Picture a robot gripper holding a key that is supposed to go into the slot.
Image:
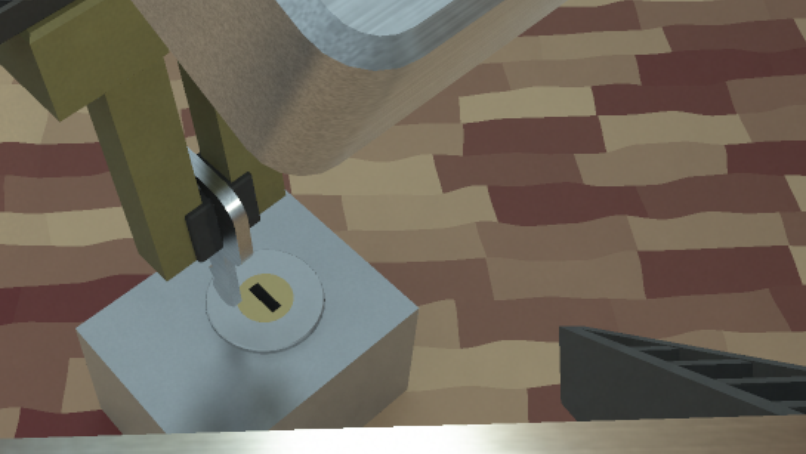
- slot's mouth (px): [264, 297]
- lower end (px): [227, 298]
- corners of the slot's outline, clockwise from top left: [248, 289], [257, 282], [281, 305], [272, 312]
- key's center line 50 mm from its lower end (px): [202, 179]
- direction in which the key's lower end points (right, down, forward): [0.08, 0.61, 0.79]
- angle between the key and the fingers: 5 degrees
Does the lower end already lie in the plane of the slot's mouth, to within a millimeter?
no
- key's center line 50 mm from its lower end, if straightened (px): [214, 171]
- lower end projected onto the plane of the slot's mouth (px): [230, 321]
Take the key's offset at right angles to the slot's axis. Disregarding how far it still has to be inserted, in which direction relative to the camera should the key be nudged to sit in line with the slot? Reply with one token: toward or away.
away
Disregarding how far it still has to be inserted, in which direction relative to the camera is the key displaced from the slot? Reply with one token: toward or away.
toward
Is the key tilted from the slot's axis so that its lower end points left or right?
right
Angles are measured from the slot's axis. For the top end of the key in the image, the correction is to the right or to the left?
right
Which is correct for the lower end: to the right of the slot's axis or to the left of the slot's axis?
left
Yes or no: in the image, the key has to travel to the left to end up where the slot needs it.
No
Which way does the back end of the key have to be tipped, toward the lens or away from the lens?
Away from the lens
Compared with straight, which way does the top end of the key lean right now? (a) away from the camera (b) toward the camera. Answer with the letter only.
b
